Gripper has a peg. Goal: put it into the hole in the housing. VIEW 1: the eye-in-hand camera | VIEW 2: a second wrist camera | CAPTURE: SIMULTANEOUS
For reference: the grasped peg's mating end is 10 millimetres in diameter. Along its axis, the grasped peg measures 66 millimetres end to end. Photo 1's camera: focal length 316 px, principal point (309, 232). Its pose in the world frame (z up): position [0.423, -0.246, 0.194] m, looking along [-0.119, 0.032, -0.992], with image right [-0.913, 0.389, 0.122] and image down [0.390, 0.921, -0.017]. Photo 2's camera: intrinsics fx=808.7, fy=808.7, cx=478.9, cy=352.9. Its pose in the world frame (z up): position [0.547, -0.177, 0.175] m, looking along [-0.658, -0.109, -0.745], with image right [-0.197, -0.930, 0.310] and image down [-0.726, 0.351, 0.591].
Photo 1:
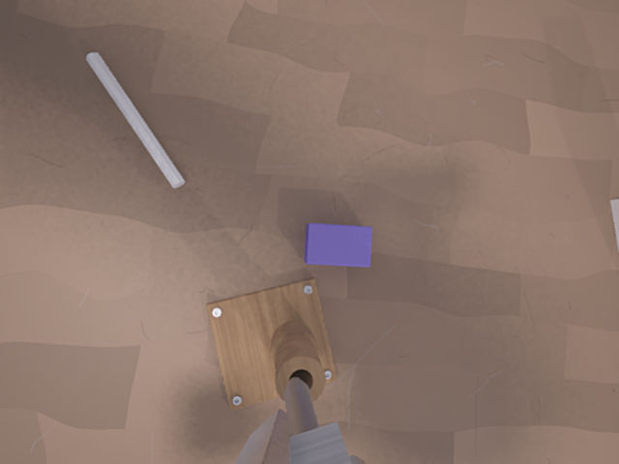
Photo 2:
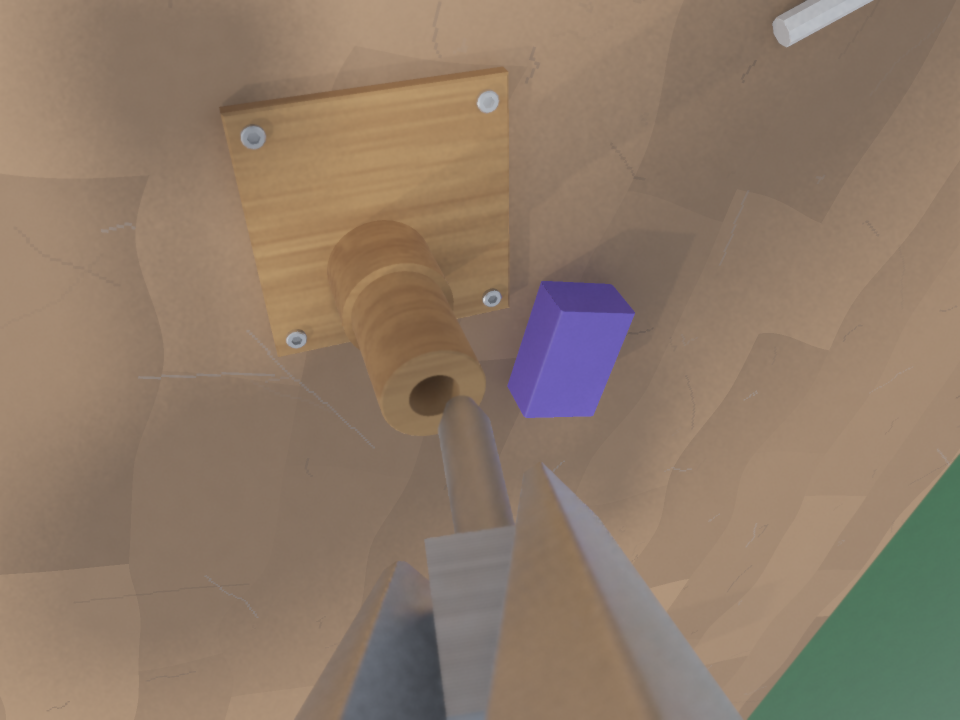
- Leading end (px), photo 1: (294, 383)
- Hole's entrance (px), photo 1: (301, 381)
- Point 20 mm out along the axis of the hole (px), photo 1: (306, 405)
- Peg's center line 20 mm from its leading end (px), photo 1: (301, 418)
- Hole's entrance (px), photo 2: (434, 396)
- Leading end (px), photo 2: (460, 406)
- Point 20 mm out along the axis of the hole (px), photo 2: (463, 464)
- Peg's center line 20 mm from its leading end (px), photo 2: (475, 483)
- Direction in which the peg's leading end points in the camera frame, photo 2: [-0.15, -0.63, 0.76]
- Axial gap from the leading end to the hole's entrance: 7 mm
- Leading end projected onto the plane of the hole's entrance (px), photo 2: (449, 382)
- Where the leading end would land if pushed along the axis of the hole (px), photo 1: (293, 375)
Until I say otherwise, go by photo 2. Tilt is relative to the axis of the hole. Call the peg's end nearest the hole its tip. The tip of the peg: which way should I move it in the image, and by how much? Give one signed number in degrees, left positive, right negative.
9°
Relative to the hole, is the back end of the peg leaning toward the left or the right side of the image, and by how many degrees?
Toward the left side, 9 degrees
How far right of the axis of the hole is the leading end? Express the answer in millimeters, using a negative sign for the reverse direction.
+4
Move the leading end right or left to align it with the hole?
Left
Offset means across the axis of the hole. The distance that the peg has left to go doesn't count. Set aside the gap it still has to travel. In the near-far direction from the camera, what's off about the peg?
It's too near the camera.
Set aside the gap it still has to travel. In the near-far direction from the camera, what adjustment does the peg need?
Move it farther from the camera.
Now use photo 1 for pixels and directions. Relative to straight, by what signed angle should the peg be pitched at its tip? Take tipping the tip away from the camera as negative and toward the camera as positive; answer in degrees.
-9°
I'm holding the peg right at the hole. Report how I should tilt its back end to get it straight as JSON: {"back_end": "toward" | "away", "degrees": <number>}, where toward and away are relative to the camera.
{"back_end": "toward", "degrees": 9}
